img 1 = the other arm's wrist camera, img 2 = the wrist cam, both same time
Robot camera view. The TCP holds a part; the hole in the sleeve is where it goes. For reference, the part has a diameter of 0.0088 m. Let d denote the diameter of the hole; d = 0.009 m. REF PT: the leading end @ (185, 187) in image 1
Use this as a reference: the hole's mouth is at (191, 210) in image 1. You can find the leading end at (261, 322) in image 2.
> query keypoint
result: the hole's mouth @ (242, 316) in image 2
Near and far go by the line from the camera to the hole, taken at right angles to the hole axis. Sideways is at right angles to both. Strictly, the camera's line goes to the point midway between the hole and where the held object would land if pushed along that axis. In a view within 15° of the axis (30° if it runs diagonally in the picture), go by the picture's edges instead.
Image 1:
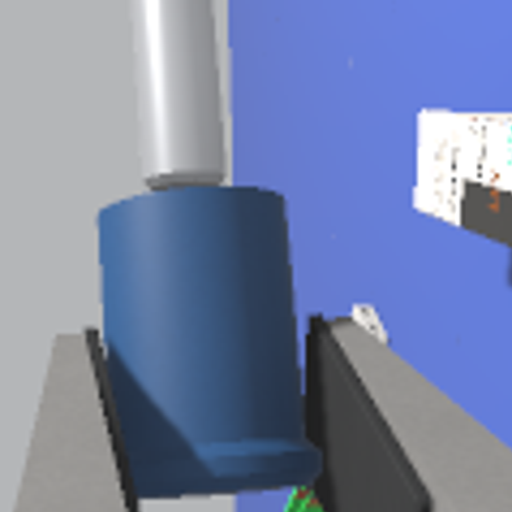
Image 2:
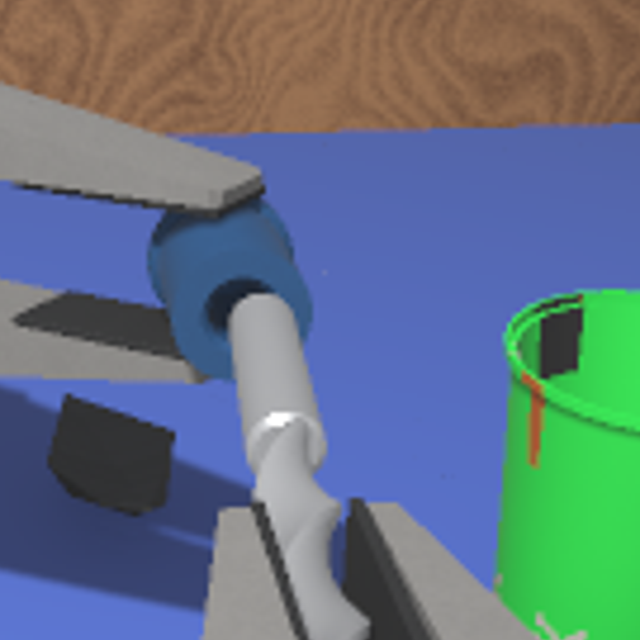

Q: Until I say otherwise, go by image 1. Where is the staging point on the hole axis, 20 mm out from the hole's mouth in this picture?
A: (175, 24)
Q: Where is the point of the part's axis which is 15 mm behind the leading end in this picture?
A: (175, 47)
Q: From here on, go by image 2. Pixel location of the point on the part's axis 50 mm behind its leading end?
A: (293, 488)
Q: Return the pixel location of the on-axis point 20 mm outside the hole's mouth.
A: (263, 370)
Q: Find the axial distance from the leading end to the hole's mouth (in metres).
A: 0.0029 m
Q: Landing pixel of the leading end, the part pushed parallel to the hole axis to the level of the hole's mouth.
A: (258, 315)
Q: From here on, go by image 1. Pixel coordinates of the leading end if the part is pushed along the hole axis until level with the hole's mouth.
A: (187, 215)
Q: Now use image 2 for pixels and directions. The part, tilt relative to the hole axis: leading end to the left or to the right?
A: right
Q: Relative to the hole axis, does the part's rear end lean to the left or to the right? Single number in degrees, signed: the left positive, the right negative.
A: 4
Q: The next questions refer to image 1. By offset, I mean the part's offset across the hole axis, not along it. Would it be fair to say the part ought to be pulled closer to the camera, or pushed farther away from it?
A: pulled
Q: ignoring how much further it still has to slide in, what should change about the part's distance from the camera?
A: make it closer
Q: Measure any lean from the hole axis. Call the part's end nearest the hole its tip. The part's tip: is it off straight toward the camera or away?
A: Away, by 4°.
